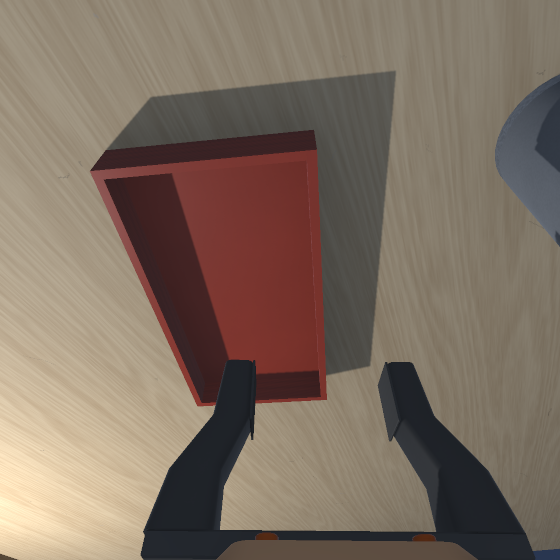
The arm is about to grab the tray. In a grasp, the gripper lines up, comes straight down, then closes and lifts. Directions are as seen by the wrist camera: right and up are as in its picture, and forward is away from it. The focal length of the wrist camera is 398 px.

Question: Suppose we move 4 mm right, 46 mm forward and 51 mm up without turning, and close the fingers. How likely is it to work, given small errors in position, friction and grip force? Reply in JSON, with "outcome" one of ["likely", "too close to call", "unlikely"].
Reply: {"outcome": "likely"}

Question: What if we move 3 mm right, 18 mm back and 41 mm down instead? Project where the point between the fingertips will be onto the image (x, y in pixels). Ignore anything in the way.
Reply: (333, 517)

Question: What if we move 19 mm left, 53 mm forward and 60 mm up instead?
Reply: (269, 226)

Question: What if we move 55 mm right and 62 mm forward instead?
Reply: (414, 344)

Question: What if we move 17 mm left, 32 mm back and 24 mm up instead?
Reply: (270, 312)

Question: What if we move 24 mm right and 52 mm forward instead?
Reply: (358, 348)

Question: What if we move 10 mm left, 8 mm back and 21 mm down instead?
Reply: (290, 441)

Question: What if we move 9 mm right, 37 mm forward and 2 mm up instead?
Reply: (330, 349)

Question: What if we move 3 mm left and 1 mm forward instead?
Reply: (310, 371)
